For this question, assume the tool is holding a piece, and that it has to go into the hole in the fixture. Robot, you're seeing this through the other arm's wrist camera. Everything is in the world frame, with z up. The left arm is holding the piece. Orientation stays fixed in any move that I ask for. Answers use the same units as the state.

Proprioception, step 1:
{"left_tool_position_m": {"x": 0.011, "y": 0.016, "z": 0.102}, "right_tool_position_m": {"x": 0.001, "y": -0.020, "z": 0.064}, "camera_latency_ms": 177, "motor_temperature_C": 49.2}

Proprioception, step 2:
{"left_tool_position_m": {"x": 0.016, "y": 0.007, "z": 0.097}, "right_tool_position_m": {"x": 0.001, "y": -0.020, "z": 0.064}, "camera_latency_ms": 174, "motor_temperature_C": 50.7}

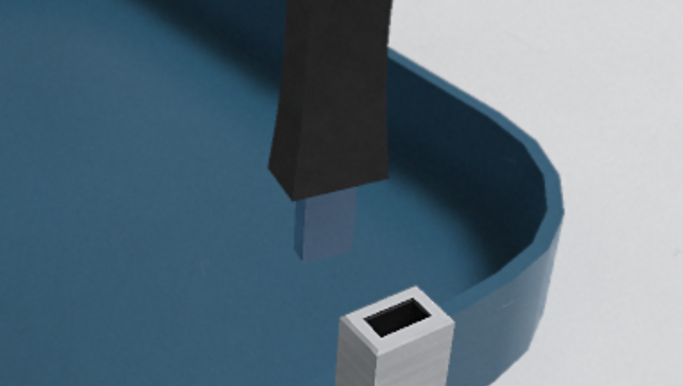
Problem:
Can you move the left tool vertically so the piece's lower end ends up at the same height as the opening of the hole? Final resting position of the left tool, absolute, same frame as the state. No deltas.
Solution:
{"x": 0.016, "y": 0.007, "z": 0.086}
